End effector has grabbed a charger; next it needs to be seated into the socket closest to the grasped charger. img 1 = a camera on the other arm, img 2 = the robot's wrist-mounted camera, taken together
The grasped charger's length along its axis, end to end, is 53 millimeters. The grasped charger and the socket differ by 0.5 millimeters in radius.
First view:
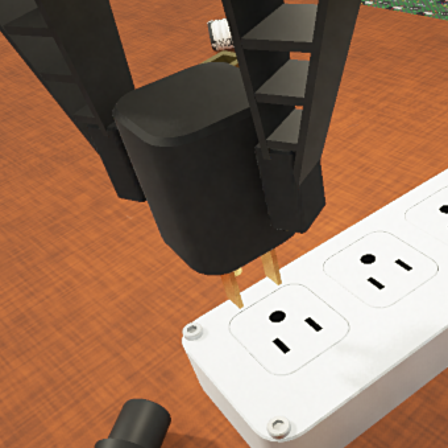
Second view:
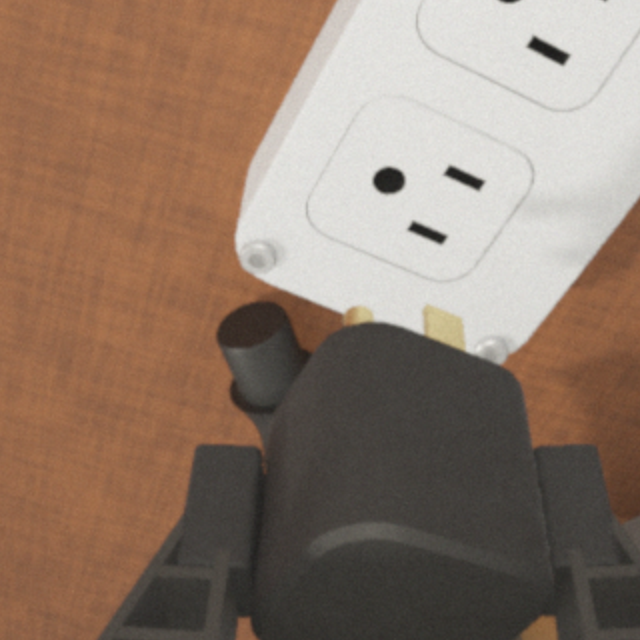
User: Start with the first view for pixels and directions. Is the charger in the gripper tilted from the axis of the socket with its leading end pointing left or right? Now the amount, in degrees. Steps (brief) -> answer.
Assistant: Leading end at [245, 282]
50 mm back along its center line: [196, 111]
If it were straight, that would be at [196, 111]
The difference has a component of 0.6 px right
At about 4.69 px/mm, that's 0.6 / 4.69 = 0.1 mm
Its rear end leans asin(0.1 / 50) = 0° that way
=> 0°
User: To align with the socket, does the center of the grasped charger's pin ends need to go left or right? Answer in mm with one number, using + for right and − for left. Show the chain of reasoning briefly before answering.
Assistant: Leading end at [245, 282], socket at [288, 326]
Gap along the axis ≈ 25.1 mm
Pushed straight in, it lands at [262, 341]
Its miss has a component of 28.7 px left
Scale that way ≈ 3.17 px/mm
Offset = 28.7 / 3.17 = 9.1 mm
=> 9.1
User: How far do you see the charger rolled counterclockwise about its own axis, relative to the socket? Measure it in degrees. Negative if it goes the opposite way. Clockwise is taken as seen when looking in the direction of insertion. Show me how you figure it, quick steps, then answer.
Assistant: Across its leading end, its midline runs from [224, 295] to [266, 270]
Matched to the socket, that would run from [224, 295] to [266, 270]
So it's rolled about 0°
=> 0
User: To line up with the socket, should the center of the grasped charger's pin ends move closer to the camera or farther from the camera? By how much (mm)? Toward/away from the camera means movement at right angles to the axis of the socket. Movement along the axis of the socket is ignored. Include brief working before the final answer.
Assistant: The first view: leading end at [245, 282], socket at [288, 326]
The second view: leading end at [392, 328], socket at [419, 194]
Let g be the gap along the axis, d the offset away from the first view's camera, and s the offset to the right in the first view
s ≈ -9.1 mm
In the first view it looks 14.5 mm out along the axis: 0.69 g + 0.72 d + 0.03 s = 14.5
In the second view it looks 20.3 mm out along the axis: 0.54 g - 0.71 d - 0.45 s = 20.3
Solving: g = 25.2 mm, d = -3.6 mm
=> Farther, 3.6 mm
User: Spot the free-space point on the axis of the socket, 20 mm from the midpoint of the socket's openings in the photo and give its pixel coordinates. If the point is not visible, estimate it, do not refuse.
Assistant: [277, 279]
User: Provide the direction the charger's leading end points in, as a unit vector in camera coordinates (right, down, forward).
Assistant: [0.12, 0.68, 0.73]
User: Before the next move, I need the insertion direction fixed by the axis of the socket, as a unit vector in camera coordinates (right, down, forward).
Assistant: [0.12, 0.67, 0.73]
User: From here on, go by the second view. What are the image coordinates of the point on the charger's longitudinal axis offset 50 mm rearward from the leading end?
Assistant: [399, 600]
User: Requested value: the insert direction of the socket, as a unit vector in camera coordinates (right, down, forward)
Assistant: [0.02, -0.56, 0.83]
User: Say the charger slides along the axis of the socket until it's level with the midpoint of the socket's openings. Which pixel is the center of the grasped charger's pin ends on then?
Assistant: [390, 235]
